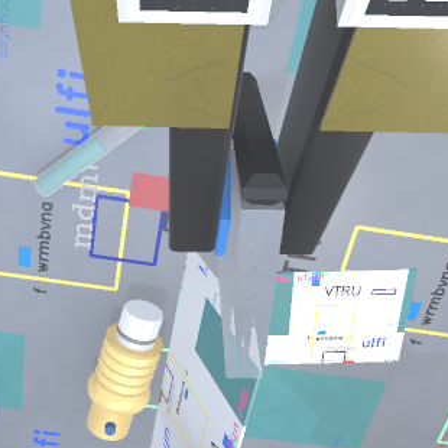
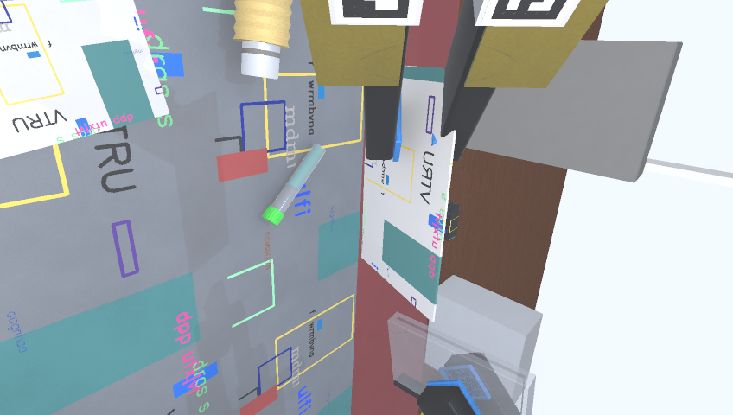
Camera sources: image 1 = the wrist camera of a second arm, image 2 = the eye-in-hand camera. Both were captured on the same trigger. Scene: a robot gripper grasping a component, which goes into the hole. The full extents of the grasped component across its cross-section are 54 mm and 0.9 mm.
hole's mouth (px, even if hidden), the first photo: [234, 293]
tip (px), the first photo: [225, 289]
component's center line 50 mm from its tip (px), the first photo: [193, 425]
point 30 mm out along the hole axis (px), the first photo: [225, 392]
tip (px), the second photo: [393, 285]
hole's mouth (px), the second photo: [453, 344]
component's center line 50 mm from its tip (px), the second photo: [400, 169]
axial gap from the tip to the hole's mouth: 16.7 mm
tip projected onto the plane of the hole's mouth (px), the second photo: [395, 317]
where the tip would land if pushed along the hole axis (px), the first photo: [229, 235]

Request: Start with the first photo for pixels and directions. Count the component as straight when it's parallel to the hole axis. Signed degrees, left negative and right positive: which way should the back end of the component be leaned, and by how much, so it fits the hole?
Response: +8°

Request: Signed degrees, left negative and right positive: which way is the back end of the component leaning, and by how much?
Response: -8°

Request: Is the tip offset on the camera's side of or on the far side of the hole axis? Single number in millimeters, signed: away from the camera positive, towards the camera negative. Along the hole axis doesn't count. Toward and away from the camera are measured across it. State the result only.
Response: 27.8

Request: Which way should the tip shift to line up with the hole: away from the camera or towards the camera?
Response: towards

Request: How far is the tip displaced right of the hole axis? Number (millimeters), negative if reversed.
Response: -2.5

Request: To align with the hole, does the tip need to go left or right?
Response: right

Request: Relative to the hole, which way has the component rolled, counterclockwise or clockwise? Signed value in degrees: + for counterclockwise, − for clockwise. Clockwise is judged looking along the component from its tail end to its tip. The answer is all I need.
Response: -21

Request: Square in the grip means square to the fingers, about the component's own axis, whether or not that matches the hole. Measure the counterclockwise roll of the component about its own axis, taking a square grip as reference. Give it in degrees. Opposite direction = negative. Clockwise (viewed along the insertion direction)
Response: 30

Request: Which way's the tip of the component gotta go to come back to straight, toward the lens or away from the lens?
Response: Toward

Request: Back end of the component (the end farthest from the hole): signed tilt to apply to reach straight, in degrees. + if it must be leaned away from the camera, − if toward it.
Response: 4°
